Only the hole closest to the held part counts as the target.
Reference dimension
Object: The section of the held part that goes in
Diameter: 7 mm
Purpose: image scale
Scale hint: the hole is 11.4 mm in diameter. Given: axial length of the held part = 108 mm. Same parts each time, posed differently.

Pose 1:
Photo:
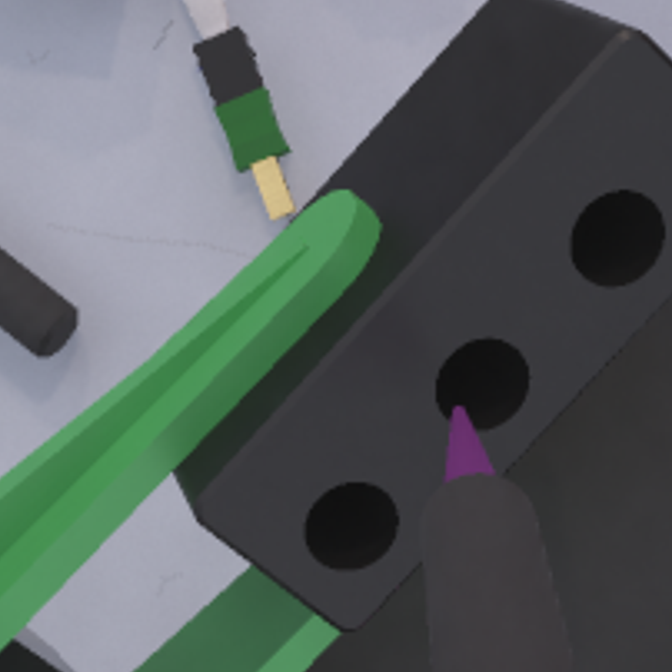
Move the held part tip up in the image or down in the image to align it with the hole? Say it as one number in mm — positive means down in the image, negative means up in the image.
-0.3
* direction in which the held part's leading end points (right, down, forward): [0.10, -0.28, 0.95]
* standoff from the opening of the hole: 7.2 mm

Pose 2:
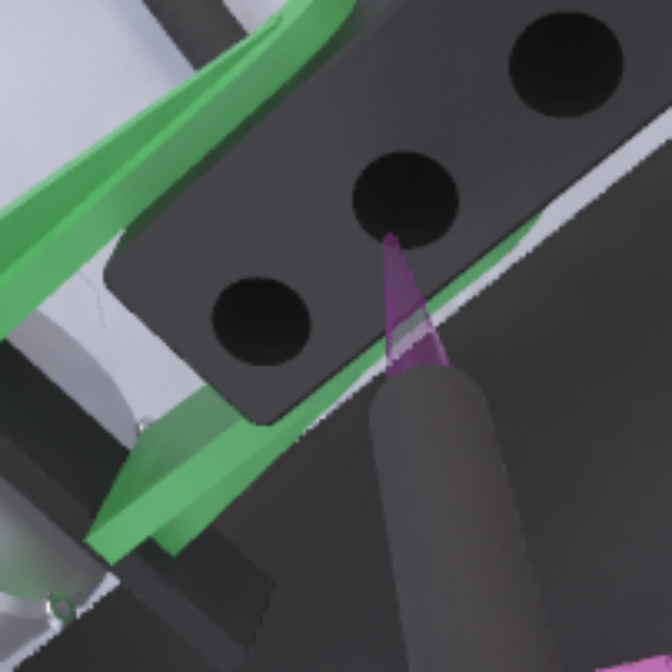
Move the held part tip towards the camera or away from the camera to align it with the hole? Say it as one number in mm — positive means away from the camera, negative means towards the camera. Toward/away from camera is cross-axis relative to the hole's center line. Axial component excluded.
-3.3
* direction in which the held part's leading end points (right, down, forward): [0.01, -0.50, 0.87]
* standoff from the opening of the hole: 3.2 mm
